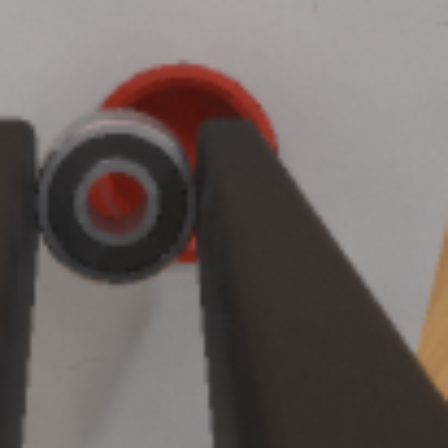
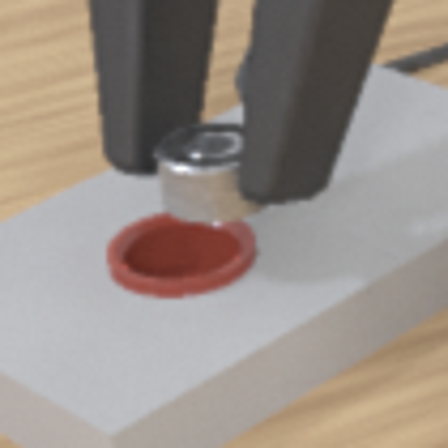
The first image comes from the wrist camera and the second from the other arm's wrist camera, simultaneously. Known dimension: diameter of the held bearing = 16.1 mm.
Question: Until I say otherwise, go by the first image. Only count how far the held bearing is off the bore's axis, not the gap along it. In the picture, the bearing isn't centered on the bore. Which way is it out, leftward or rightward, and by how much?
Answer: Leftward, 7 mm
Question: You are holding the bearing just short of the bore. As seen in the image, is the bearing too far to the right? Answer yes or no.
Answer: No
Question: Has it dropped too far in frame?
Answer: Yes
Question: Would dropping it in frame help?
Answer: No
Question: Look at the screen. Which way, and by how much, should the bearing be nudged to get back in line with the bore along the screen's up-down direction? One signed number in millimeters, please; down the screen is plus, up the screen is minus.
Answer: -1 mm
